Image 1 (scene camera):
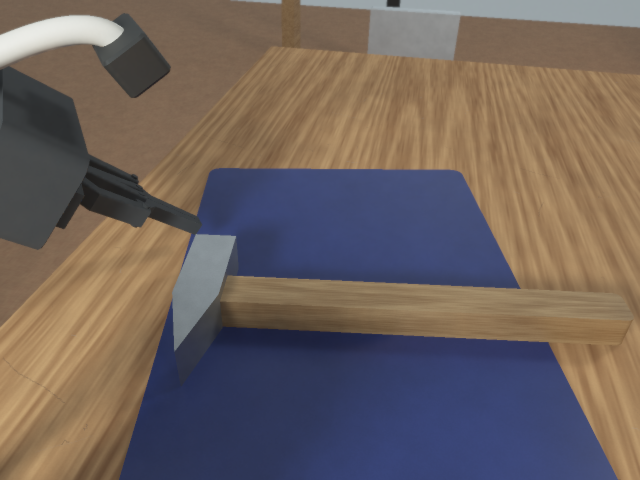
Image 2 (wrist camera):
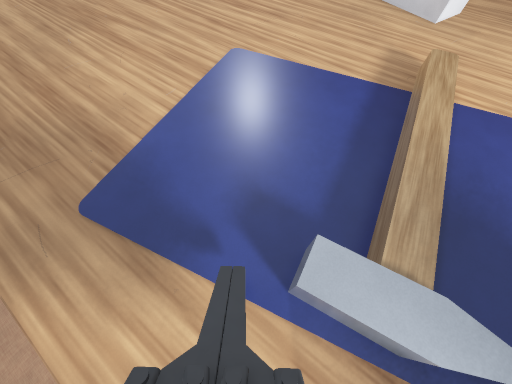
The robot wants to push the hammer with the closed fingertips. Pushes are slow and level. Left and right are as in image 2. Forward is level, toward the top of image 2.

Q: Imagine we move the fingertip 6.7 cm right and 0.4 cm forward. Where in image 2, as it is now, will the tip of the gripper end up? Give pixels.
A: (366, 265)

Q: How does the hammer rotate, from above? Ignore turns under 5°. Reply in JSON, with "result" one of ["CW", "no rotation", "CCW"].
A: {"result": "no rotation"}

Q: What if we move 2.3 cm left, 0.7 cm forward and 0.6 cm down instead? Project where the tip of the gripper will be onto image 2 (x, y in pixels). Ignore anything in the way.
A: (190, 262)
